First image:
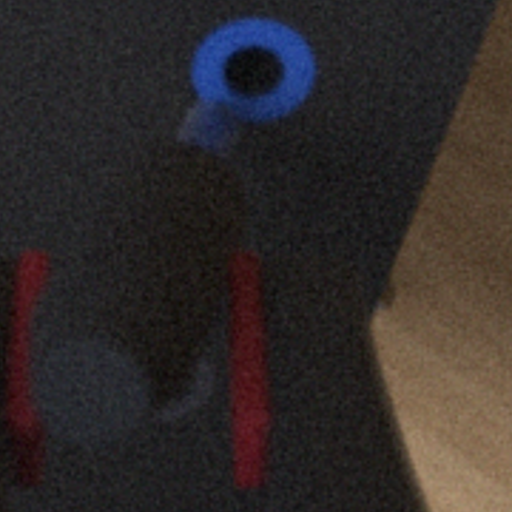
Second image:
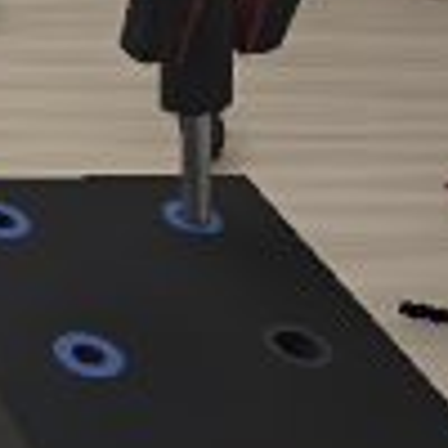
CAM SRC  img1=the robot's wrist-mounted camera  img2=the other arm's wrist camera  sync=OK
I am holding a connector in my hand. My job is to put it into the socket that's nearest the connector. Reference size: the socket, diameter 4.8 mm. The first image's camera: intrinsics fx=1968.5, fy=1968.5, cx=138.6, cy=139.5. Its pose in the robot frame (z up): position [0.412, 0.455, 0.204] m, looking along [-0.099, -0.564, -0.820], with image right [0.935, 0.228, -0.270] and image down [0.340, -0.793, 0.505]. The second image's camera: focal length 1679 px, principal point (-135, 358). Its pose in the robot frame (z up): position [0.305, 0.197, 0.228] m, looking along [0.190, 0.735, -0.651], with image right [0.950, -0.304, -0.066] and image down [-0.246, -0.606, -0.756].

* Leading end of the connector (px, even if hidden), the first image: (213, 122)
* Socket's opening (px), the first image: (253, 71)
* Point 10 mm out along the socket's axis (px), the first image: (257, 149)
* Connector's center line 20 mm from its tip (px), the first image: (168, 221)
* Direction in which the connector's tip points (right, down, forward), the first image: [0.18, -0.33, 0.93]
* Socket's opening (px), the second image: (192, 217)
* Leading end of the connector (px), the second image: (196, 220)
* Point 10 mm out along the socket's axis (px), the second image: (213, 158)
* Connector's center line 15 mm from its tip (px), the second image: (195, 123)
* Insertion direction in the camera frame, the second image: [-0.18, 0.79, 0.58]
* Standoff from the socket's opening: 1.9 mm
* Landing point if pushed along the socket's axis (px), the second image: (192, 232)
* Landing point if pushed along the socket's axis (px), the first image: (213, 108)

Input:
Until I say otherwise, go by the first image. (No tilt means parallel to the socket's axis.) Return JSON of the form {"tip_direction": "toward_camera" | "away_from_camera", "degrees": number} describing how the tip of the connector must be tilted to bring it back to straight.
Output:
{"tip_direction": "toward_camera", "degrees": 16}

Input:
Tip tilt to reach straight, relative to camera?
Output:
16° toward the camera.

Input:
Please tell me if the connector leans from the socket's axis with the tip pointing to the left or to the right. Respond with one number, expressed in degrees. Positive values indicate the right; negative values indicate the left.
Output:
9

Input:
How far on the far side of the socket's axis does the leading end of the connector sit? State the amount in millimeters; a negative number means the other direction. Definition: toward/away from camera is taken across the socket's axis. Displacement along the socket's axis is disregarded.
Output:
3.2

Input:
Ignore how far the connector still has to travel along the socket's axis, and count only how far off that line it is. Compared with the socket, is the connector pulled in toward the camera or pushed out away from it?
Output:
Pushed out
